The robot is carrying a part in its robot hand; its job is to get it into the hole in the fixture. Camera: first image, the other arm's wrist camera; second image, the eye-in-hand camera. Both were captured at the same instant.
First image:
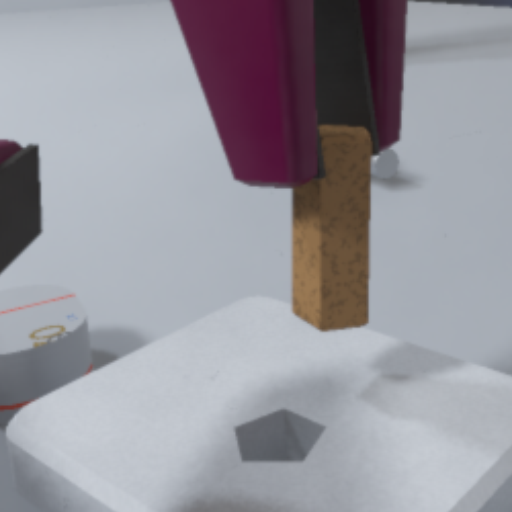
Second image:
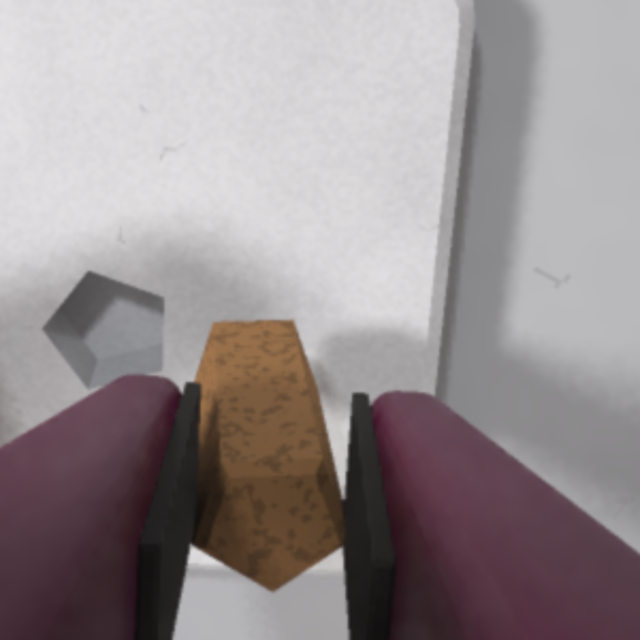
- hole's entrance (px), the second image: [108, 332]
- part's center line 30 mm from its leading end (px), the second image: [272, 521]
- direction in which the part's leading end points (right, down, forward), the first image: [-0.01, 0.98, 0.17]
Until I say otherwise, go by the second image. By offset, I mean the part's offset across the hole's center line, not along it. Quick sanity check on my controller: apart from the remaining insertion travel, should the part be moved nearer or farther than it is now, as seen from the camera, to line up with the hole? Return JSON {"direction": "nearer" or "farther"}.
{"direction": "farther"}
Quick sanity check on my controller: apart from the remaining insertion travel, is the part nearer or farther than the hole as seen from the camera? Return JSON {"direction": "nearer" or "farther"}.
{"direction": "nearer"}
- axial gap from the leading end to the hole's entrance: 12.1 mm
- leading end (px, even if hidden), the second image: [253, 367]
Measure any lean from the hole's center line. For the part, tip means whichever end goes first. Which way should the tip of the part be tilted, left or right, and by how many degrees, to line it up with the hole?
Right, 4 degrees
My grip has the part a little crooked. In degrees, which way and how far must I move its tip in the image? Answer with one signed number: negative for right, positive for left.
-4°
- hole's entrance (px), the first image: [278, 436]
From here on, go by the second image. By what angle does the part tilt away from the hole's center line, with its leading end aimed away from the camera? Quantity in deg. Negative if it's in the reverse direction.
-1
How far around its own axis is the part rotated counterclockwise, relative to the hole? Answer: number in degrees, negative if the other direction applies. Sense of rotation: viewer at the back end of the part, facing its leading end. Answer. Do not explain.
21
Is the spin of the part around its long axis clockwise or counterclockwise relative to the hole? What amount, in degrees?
counterclockwise, 21°
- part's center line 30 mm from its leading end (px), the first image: [335, 136]
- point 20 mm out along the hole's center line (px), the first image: [269, 311]
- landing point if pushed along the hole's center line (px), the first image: [336, 385]
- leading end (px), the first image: [333, 318]
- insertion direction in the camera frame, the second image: [0.02, -0.36, 0.93]
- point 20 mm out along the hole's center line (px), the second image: [84, 407]
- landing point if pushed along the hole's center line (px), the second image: [254, 324]
